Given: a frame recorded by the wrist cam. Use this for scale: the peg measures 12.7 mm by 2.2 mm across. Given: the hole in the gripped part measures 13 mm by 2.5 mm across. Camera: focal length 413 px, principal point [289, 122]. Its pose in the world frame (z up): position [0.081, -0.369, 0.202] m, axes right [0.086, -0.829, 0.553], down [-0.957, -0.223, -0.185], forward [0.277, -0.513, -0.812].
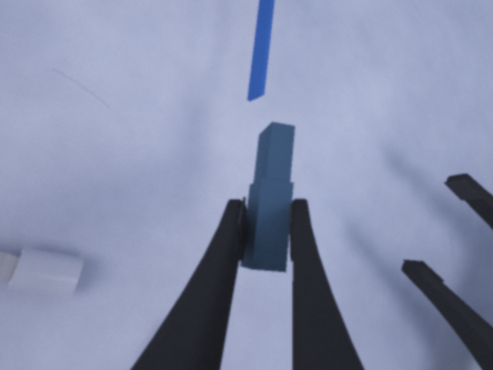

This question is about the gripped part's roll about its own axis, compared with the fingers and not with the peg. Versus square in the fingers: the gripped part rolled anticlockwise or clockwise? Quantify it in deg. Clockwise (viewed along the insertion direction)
19 degrees clockwise

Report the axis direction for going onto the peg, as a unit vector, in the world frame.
[1.00, 0.00, 0.00]

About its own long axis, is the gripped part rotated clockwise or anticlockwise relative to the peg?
Anticlockwise

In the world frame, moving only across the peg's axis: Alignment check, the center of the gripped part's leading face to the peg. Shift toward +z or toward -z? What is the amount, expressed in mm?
30.7 mm -z

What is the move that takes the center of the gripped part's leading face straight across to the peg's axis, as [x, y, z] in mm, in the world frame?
[0.0, -5.4, -30.7]

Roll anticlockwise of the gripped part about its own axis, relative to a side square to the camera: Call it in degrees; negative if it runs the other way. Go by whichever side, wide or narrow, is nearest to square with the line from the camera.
-15

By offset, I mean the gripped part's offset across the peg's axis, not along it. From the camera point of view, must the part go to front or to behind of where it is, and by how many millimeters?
To behind, 29.5 mm

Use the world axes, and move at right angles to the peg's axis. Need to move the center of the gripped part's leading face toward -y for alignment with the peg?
Yes

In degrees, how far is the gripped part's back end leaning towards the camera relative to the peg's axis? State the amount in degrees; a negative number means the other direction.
2

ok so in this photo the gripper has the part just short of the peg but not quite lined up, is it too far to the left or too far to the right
too far to the right

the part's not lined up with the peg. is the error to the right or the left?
to the right
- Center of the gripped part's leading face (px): [276, 130]
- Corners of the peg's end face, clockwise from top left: [248, 101], [260, 95], [262, 95], [250, 101]
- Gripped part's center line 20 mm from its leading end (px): [270, 182]
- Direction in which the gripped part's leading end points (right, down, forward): [0.09, -0.95, 0.30]
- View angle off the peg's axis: 71 degrees
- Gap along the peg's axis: 21.6 mm
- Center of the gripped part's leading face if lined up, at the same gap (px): [250, 144]
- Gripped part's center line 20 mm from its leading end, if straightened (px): [271, 182]
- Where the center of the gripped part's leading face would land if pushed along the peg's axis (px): [281, 76]
